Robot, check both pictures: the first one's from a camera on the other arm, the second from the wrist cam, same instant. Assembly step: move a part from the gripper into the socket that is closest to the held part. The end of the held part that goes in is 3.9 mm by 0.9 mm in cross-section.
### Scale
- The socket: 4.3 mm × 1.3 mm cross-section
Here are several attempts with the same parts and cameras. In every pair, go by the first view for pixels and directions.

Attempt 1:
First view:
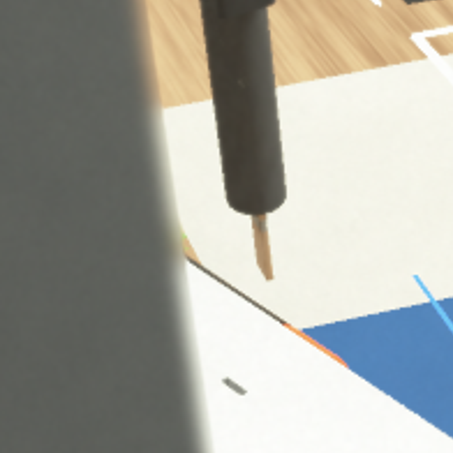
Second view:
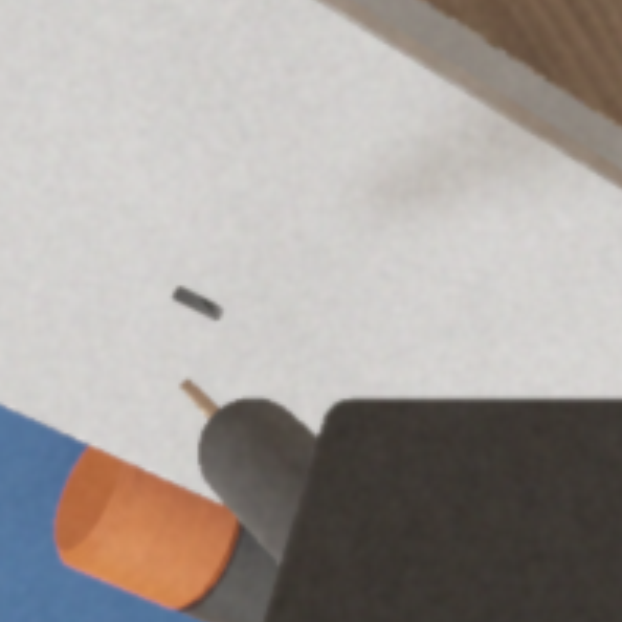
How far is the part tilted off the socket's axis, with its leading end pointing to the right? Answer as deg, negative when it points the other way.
5
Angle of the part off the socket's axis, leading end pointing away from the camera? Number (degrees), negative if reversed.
4
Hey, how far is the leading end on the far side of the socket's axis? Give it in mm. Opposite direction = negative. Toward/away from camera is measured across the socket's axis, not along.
-1.9
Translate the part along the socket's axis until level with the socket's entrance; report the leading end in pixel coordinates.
[265, 396]

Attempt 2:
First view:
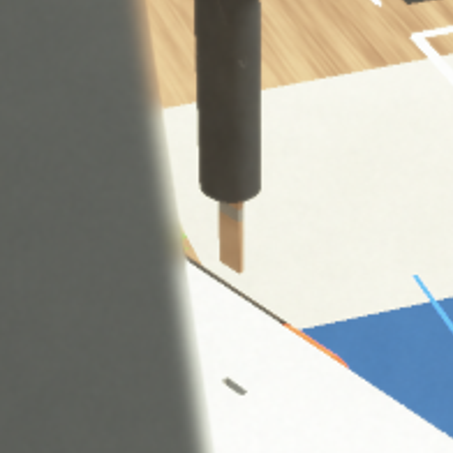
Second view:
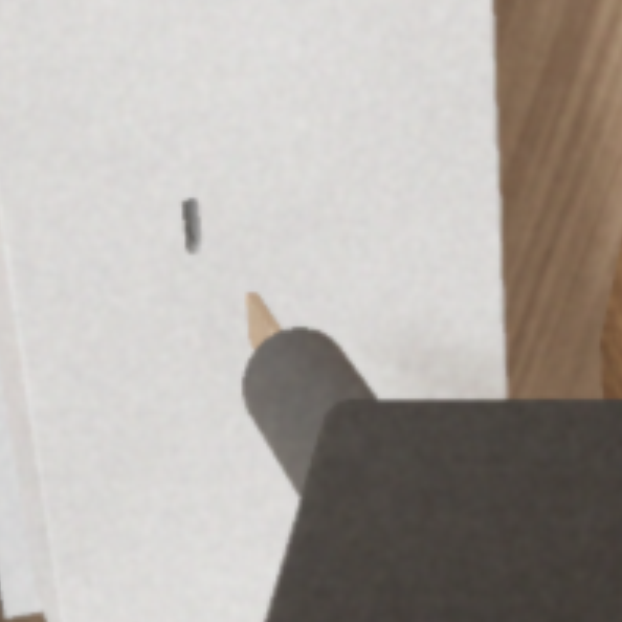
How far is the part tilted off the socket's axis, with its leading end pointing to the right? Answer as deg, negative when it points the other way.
0
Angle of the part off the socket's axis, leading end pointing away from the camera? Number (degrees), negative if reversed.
0
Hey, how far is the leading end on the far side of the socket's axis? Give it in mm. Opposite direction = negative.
0.0
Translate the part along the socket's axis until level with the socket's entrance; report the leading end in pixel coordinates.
[234, 386]

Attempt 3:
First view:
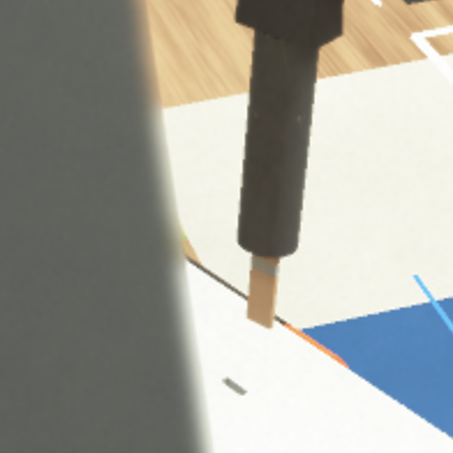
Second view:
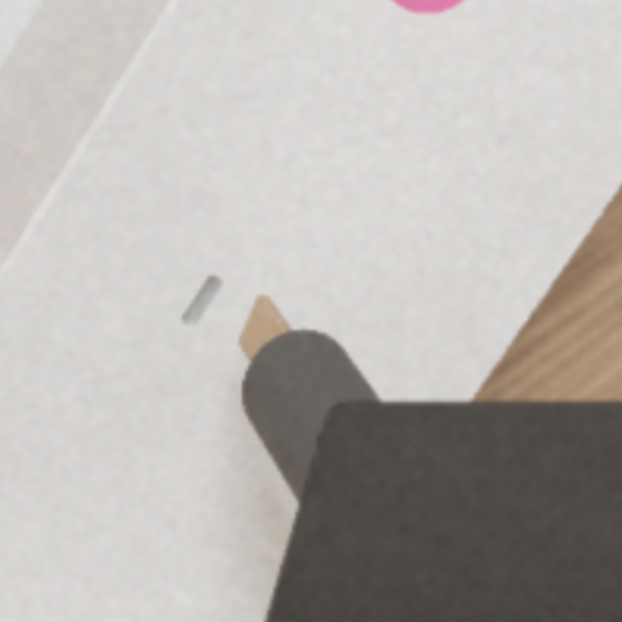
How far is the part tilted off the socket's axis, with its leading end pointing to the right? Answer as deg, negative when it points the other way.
-5
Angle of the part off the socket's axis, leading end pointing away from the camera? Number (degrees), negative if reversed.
-4
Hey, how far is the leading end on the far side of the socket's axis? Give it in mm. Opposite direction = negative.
-1.0
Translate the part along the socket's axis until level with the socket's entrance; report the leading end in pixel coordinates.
[260, 391]

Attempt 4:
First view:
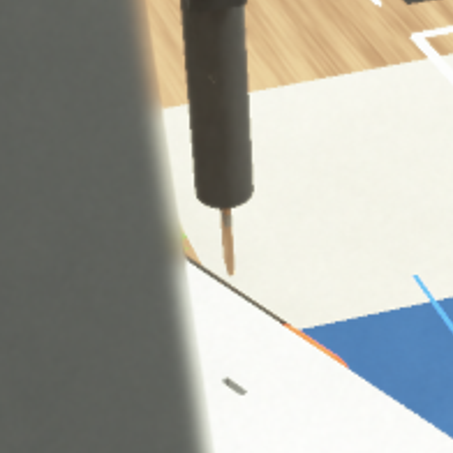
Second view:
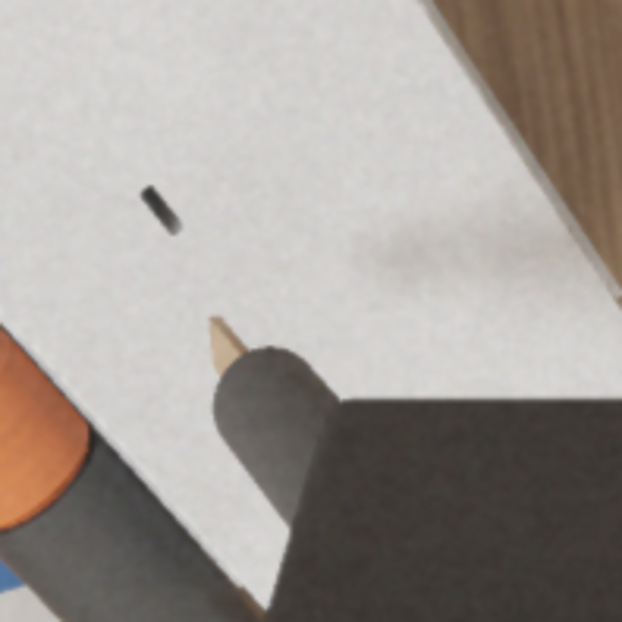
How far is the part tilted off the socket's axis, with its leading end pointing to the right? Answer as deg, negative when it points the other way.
2
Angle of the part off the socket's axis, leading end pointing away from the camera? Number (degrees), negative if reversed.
3
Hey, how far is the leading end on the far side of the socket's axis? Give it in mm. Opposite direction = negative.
3.4
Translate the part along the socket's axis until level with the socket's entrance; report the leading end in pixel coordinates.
[231, 369]

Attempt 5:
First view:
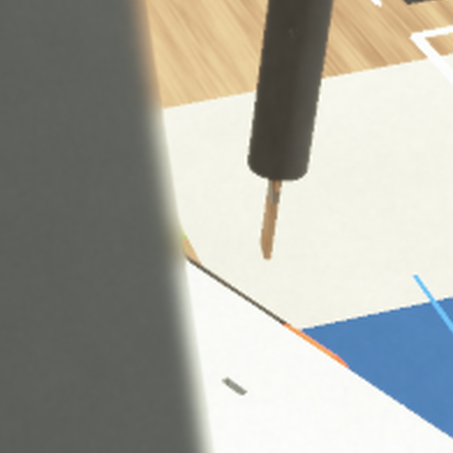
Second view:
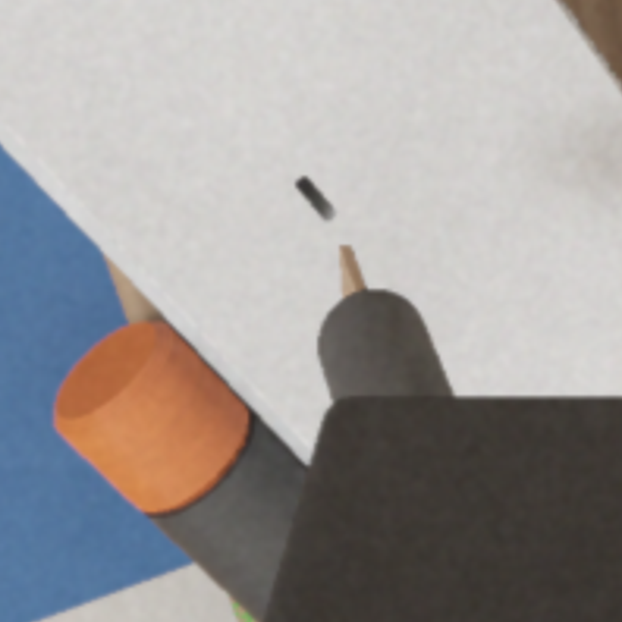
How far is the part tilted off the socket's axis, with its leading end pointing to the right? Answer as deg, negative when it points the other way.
-7
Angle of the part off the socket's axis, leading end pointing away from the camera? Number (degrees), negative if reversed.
-4
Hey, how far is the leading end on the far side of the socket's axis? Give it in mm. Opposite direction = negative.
-2.5
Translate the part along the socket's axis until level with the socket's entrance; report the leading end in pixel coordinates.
[265, 398]

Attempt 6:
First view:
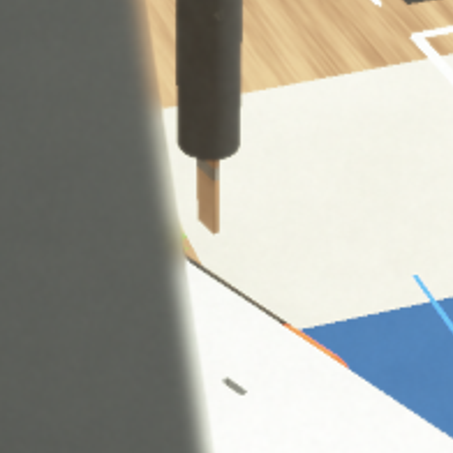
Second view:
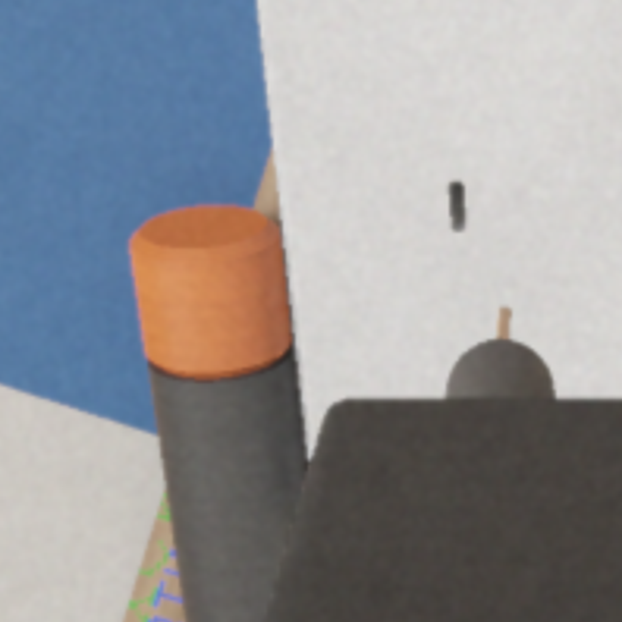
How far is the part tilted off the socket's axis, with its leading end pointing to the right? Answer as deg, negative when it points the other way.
-1
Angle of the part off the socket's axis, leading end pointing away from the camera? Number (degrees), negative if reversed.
2
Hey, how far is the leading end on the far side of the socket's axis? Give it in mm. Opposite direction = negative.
-2.7
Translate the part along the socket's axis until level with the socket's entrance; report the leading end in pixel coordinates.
[213, 400]
